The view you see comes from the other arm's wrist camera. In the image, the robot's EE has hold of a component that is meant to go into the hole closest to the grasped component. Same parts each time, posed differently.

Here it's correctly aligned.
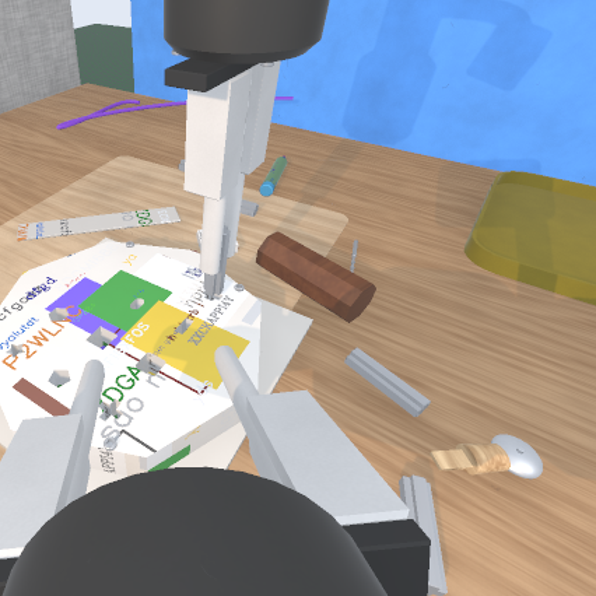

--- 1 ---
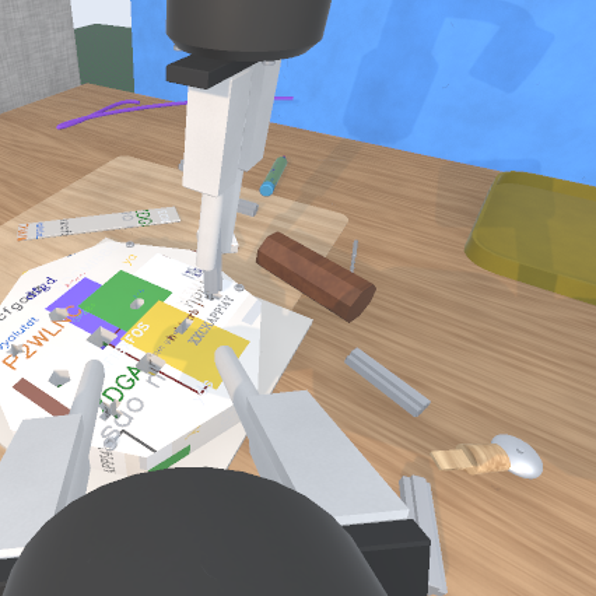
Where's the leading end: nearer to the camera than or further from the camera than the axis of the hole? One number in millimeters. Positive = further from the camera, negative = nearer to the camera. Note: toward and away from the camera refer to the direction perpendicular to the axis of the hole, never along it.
0.0

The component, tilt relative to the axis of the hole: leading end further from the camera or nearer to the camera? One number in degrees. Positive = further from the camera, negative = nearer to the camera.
-6
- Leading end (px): x=213, y=289
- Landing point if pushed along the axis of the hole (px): x=212, y=293
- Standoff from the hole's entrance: 3.8 mm

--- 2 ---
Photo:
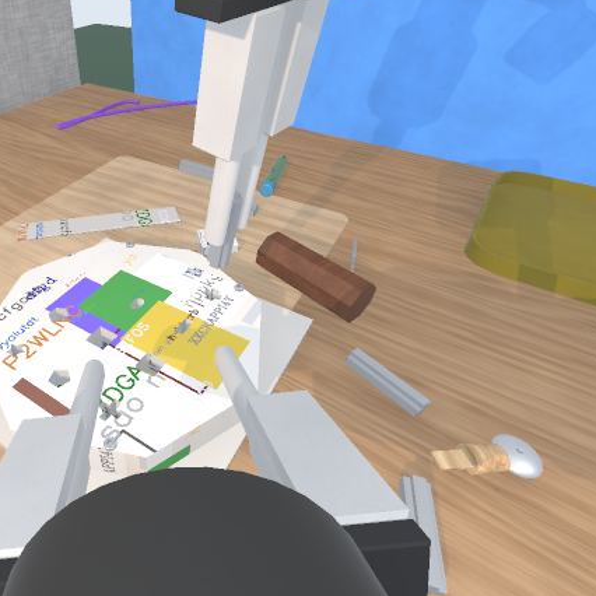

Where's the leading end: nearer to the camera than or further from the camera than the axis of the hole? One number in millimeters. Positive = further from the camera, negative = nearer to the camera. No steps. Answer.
-5.5

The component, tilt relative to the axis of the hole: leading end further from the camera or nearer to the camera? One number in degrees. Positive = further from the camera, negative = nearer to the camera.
5
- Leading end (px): x=217, y=263
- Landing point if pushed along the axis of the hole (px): x=213, y=299
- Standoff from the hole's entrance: 29.0 mm

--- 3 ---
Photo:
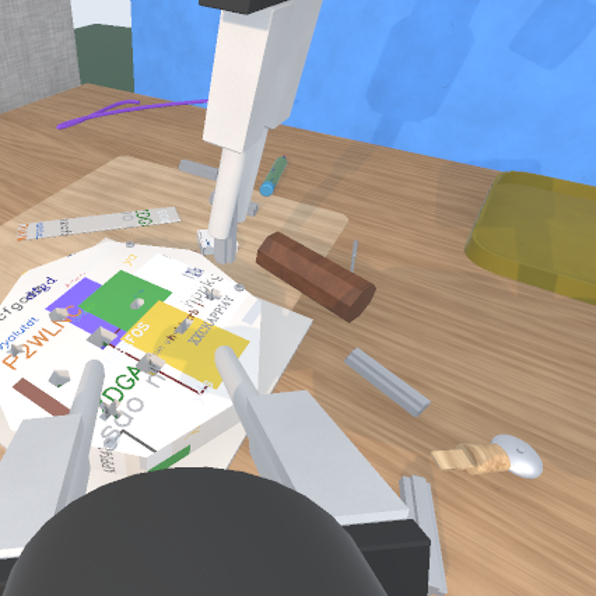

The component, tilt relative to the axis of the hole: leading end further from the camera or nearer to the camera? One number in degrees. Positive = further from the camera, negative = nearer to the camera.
0
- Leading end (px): x=224, y=259
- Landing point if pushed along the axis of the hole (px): x=220, y=294
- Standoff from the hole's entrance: 28.0 mm

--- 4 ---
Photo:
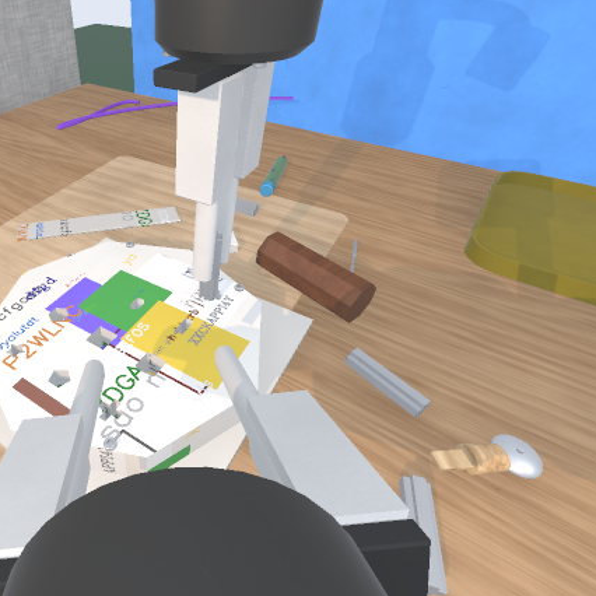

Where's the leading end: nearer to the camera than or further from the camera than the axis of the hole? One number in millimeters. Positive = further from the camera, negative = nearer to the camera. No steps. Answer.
-5.0

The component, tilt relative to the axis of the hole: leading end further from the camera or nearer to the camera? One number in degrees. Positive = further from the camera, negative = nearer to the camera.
4
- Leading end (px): x=208, y=294
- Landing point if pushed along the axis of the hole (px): x=207, y=298
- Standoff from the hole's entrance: 3.3 mm

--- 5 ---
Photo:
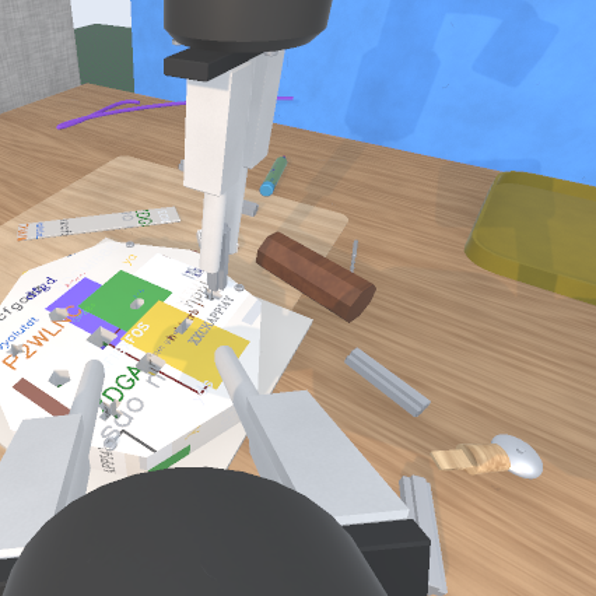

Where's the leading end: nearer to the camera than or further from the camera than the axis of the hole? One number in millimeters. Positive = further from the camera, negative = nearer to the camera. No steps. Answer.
-0.2

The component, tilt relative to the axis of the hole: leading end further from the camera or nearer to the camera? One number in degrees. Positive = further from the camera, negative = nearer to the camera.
5
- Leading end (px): x=216, y=285
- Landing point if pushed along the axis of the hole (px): x=215, y=294
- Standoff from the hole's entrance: 7.3 mm
